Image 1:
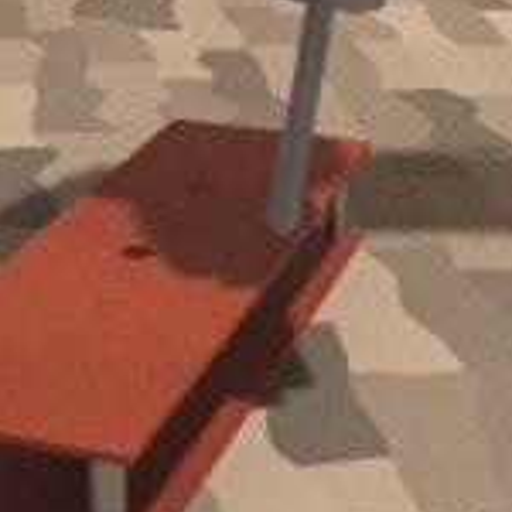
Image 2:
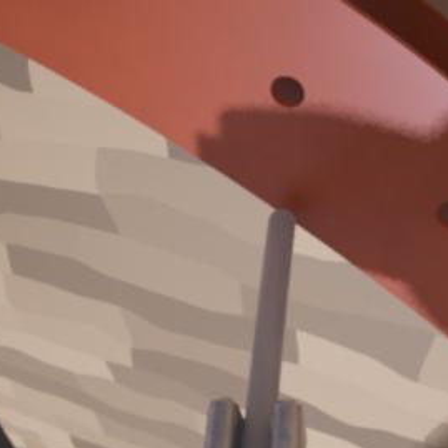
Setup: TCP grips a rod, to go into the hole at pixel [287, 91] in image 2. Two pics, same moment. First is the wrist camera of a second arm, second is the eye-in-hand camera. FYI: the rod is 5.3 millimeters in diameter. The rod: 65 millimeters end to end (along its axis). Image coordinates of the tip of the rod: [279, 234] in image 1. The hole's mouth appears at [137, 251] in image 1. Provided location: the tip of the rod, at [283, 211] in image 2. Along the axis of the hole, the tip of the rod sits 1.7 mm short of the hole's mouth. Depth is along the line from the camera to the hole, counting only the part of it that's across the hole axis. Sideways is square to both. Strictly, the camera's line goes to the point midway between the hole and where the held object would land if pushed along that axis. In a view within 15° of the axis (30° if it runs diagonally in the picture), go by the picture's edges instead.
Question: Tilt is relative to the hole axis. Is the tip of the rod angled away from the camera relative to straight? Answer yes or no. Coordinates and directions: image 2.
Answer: no

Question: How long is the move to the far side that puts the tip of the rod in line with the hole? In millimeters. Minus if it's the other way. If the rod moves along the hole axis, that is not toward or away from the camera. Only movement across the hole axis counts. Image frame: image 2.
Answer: -21.7
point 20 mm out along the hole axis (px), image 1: [137, 142]
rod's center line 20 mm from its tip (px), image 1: [299, 123]
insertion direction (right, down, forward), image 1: [0.01, 0.94, 0.33]
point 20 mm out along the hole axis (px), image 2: [233, 149]
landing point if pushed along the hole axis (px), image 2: [286, 206]
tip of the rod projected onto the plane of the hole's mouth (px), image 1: [278, 243]

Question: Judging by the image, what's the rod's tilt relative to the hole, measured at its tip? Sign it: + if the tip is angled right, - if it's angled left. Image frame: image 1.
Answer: -10°

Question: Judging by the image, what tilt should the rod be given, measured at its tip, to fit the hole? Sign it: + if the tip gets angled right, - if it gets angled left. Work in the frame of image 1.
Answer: 10°
